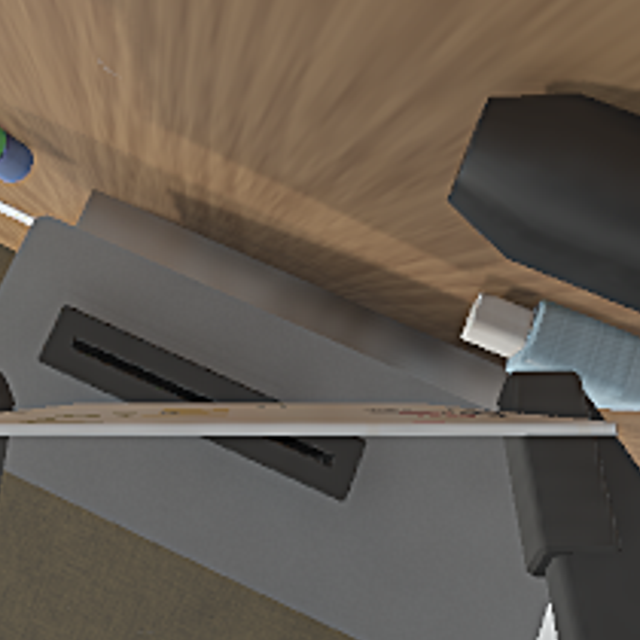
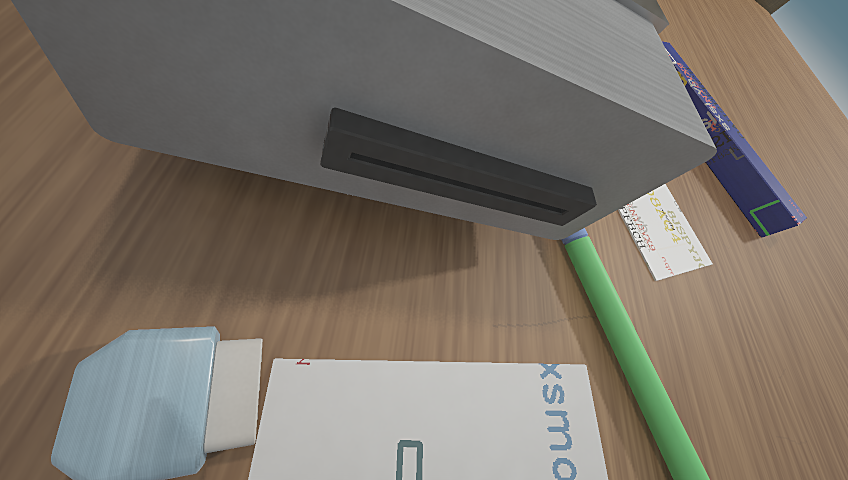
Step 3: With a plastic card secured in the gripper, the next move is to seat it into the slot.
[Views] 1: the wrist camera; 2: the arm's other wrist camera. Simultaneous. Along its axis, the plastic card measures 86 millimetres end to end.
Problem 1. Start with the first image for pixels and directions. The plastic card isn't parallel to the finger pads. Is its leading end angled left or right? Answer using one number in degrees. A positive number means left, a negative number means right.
1

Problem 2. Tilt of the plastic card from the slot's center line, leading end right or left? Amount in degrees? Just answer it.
1° left

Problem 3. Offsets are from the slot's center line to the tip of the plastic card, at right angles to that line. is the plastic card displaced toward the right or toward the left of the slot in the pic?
toward the right

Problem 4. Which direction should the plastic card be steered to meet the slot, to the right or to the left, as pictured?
It should be steered to the left.

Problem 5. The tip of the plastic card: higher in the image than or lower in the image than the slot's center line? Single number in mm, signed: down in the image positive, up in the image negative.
0.8

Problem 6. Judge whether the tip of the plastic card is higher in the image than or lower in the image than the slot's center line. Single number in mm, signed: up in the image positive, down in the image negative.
-0.8

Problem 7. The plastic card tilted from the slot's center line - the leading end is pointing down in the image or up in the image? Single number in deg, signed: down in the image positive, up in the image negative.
-1

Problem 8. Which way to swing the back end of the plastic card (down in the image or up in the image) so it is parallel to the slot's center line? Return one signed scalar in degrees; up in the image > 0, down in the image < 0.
1

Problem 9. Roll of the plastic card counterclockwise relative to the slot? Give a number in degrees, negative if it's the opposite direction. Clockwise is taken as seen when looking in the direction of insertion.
23

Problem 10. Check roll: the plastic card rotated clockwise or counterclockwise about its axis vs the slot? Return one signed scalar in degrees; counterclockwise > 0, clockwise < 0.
23
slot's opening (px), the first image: (200, 400)
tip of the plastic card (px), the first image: (250, 406)
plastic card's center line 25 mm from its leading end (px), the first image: (252, 410)
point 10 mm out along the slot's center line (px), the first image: (197, 400)
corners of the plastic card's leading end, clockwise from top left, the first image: (87, 403), (411, 403), (411, 409), (87, 409)
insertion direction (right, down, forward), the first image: [0.00, 0.29, 0.96]
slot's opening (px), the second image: (471, 188)
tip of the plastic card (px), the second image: (429, 361)
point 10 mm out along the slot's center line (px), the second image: (475, 227)
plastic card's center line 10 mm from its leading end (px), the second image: (428, 427)
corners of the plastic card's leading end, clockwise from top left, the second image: (281, 358), (578, 364), (575, 364), (283, 359)
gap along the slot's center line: 36.9 mm
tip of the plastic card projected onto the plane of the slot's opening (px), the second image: (427, 186)
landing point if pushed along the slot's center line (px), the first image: (251, 404)

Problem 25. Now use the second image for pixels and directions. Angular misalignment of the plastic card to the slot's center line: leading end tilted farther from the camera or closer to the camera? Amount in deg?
1° farther

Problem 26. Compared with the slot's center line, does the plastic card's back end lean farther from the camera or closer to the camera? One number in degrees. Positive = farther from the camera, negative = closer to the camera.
-1
